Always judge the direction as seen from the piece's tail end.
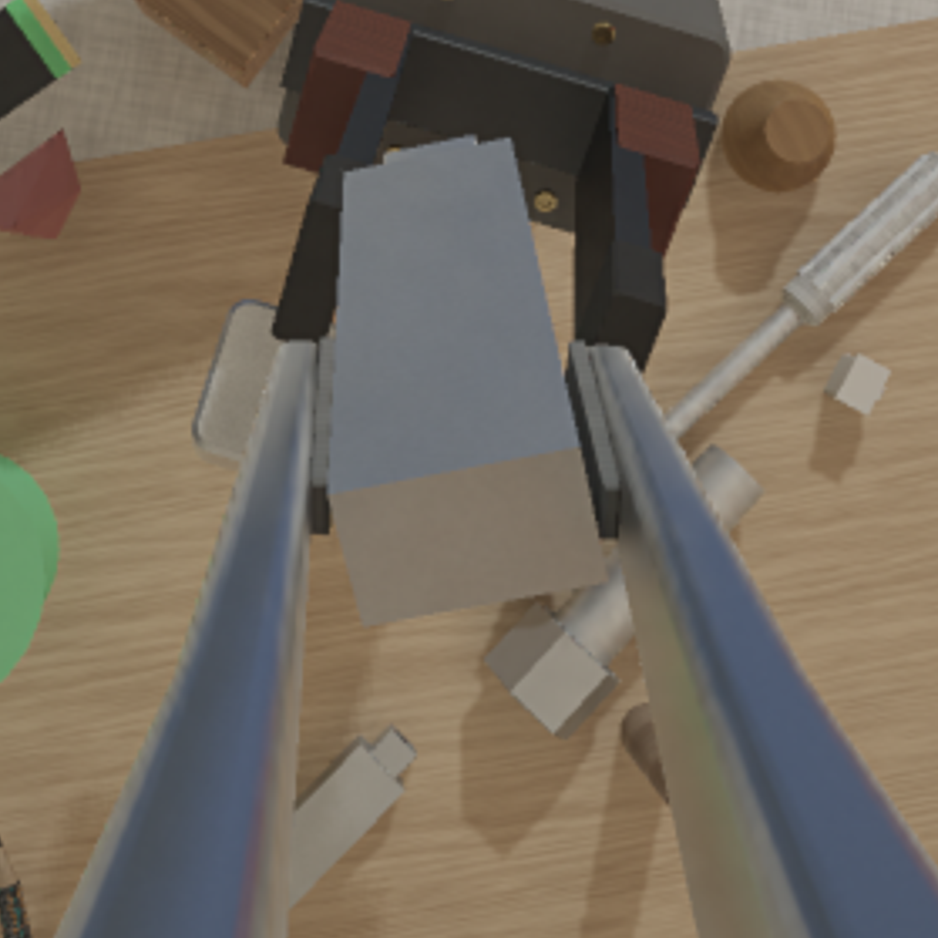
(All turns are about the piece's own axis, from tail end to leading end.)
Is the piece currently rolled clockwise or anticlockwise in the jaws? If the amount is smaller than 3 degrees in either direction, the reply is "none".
Anticlockwise
